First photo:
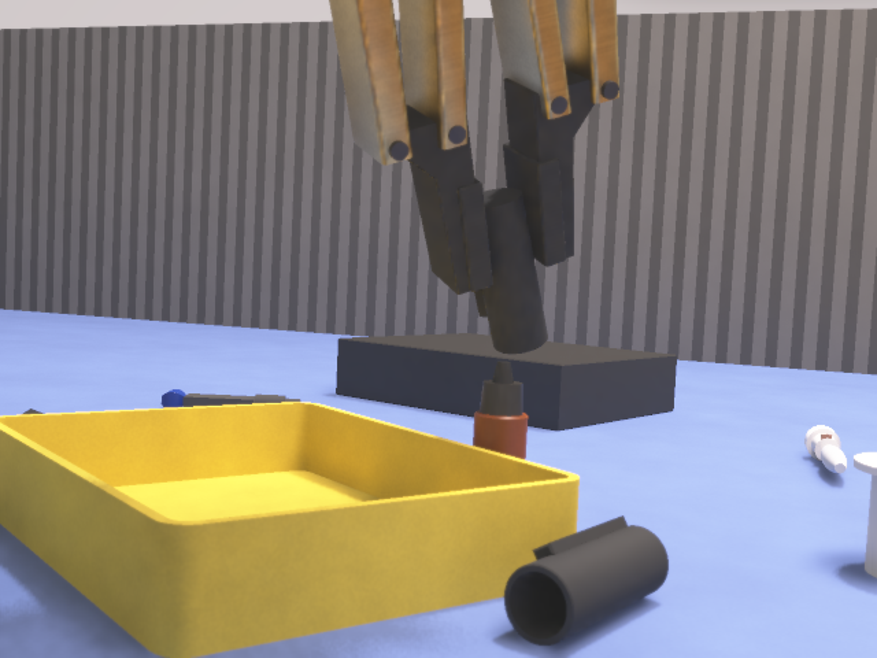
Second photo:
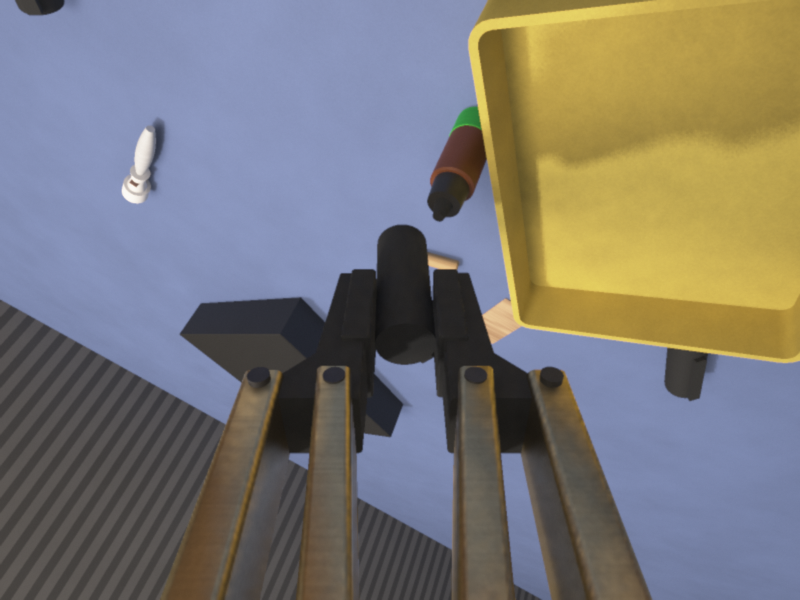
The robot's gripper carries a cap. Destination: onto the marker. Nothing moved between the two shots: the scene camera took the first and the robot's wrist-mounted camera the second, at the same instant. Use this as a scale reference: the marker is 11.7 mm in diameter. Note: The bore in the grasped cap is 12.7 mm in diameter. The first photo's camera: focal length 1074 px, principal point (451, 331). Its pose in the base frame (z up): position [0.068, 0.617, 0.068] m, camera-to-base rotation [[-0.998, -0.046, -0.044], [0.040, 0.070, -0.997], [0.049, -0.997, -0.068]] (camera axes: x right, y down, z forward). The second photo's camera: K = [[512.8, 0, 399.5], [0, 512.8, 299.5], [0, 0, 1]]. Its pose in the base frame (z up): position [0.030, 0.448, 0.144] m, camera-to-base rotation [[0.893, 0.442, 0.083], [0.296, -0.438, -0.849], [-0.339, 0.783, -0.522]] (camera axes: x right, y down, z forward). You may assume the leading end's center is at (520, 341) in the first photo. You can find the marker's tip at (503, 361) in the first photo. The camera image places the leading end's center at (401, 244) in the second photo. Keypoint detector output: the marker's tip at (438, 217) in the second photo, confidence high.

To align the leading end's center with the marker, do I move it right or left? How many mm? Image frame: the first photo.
Left, 4.3 mm
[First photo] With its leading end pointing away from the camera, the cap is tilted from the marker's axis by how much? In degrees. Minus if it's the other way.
+21
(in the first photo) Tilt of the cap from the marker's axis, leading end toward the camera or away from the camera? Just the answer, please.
Away
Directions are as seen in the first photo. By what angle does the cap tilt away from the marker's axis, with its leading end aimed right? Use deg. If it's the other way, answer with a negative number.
+13
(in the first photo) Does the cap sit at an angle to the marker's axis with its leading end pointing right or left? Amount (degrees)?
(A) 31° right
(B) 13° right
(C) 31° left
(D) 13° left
B
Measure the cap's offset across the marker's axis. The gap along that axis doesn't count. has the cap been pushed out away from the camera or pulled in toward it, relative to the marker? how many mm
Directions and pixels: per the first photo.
pushed out away from the camera, 14.2 mm
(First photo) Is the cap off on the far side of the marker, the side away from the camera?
Yes
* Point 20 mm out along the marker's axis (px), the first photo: (507, 286)
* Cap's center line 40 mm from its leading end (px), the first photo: (494, 206)
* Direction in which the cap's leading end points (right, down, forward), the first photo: [0.20, 0.89, 0.40]
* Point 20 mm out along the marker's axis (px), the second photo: (416, 268)
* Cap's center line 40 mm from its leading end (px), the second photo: (405, 338)
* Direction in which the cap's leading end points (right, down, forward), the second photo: [-0.02, -0.68, 0.73]
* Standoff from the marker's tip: 4.5 mm
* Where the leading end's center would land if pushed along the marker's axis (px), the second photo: (406, 234)
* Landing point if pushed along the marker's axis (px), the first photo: (520, 357)
